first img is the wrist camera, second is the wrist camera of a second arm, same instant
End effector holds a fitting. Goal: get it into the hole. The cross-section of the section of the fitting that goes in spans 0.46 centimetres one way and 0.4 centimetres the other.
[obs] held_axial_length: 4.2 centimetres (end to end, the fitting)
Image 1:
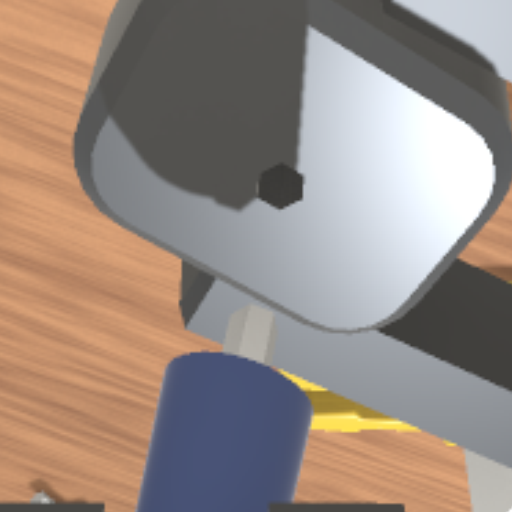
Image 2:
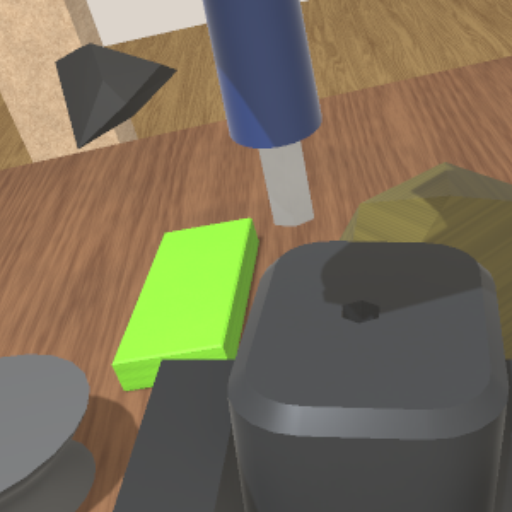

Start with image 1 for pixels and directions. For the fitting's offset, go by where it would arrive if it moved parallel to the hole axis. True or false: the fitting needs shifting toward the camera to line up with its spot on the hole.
True

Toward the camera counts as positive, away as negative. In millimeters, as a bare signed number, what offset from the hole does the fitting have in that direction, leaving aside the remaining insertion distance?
-6.5

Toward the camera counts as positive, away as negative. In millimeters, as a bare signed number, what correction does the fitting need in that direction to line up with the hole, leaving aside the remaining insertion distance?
6.5

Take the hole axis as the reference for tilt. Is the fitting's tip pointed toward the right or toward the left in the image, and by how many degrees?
Toward the right, 5°

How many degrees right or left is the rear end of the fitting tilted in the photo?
5° left.

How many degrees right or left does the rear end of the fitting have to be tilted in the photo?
5° right.

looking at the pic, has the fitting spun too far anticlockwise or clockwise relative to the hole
anticlockwise

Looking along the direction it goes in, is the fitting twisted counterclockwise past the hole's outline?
Yes.

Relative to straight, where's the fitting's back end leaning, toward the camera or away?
It's leaning away from the camera.

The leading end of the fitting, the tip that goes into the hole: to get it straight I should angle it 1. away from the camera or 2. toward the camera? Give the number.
1

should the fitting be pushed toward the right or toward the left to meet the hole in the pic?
toward the right

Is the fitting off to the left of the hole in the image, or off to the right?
It's off to the left.

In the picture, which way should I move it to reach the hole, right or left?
right
